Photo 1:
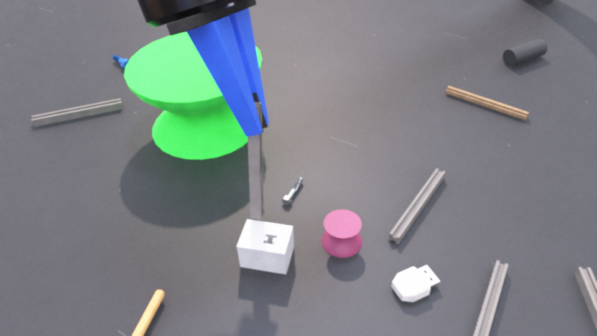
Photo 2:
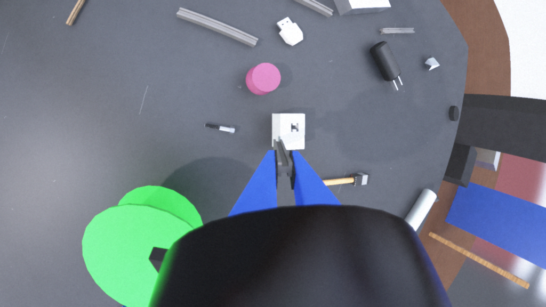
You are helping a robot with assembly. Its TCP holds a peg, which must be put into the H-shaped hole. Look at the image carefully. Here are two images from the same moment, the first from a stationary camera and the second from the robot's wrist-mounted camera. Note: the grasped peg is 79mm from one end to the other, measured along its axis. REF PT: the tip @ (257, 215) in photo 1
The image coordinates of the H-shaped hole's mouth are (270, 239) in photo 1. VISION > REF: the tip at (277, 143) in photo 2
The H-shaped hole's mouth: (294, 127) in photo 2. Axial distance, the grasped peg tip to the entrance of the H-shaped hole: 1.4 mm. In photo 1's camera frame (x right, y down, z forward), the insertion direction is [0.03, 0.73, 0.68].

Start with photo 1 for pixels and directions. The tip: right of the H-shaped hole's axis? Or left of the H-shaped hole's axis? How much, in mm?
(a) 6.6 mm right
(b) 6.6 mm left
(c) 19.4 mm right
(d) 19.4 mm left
b
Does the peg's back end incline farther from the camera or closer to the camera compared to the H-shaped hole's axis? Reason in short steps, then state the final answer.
Tip at (257, 215)
50 mm back along its center line: (255, 147)
If it were straight, that would be at (250, 160)
The difference has a component of 15.3 px farther from the camera
At about 1.06 px/mm, that's 15.3 / 1.06 = 14.4 mm
Its back end leans asin(14.4 / 50) = 17° that way, so its tip points closer to the camera
Answer: Farther
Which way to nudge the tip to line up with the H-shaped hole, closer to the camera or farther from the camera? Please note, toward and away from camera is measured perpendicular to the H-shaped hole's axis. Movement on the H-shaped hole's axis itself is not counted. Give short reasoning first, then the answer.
Photo 1: tip at (257, 215), H-shaped hole at (270, 239)
Photo 2: tip at (277, 143), H-shaped hole at (294, 127)
Let g be the gap along the axis, d the offset away from photo 1's camera, and s the offset to the right in photo 1
s ≈ -6.6 mm
In photo 1 it looks 16.4 mm out along the axis: 0.63 g + 0.77 d + 0.01 s = 16.4
In photo 2 it looks -12.4 mm out along the axis: 0.42 g - 0.79 d - 0.45 s = -12.4
Solving: g = 1.4 mm, d = 20.2 mm
Answer: Closer
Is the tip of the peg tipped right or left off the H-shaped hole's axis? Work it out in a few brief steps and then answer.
Tip at (257, 215)
50 mm back along its center line: (255, 147)
If it were straight, that would be at (250, 160)
The difference has a component of 6.4 px right
At about 1.62 px/mm, that's 6.4 / 1.62 = 4.0 mm
Its back end leans asin(4.0 / 50) = 5° that way, so its tip points left
Answer: Left
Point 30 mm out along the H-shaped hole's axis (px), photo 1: (266, 207)
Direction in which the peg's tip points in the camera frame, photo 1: [-0.01, 0.90, 0.43]
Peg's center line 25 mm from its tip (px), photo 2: (279, 148)
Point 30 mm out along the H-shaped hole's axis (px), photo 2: (311, 130)
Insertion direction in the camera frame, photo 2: [-0.31, -0.18, 0.93]
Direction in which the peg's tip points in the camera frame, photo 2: [-0.02, -0.22, 0.98]
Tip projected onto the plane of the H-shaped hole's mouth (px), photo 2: (276, 143)
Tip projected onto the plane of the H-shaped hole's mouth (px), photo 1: (257, 217)
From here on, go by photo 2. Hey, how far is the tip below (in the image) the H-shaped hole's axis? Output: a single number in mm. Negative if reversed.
17.2
